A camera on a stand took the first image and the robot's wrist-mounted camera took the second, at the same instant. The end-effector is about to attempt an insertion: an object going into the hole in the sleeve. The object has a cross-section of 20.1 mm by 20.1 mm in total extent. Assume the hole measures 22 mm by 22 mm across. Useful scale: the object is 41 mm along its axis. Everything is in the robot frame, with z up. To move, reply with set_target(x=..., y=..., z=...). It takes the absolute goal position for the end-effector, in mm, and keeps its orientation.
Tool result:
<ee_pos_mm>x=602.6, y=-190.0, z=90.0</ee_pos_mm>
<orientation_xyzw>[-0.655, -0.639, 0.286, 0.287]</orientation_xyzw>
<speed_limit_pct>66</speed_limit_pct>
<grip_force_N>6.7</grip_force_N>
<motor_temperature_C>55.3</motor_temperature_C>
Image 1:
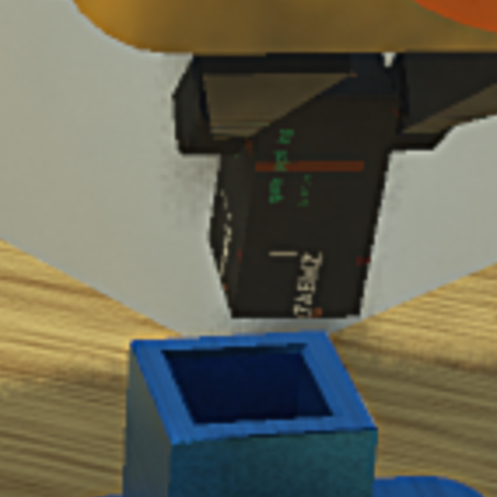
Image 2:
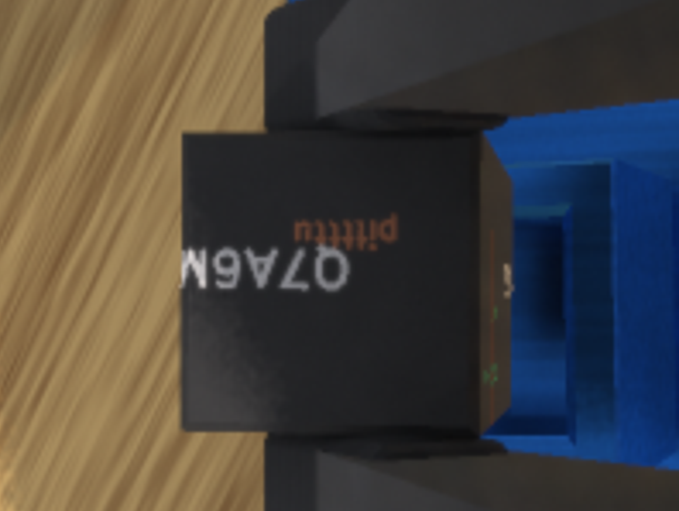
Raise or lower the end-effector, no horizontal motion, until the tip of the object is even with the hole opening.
set_target(x=602.6, y=-190.0, z=72.3)
